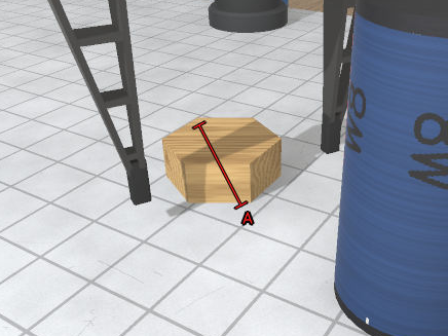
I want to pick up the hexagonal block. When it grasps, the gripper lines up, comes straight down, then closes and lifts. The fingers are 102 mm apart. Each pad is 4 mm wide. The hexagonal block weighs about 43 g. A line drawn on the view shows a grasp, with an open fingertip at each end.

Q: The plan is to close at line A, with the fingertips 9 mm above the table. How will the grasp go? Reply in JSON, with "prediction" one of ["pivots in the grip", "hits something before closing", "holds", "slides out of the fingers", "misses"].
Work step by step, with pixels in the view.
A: Open fingertips: [199, 125] and [241, 205]
Way in: clear.
The fingers overlap it by 15 mm from their tips.
Width at the pads: 62 mm
Once gripped, the pads press on it about 20° from head-on.
Weight: about 43 g
Center of mass: [222, 157], 2 mm horizontally from the middle of where it's gripped
The pads can hold that.
Answer: {"prediction": "holds"}
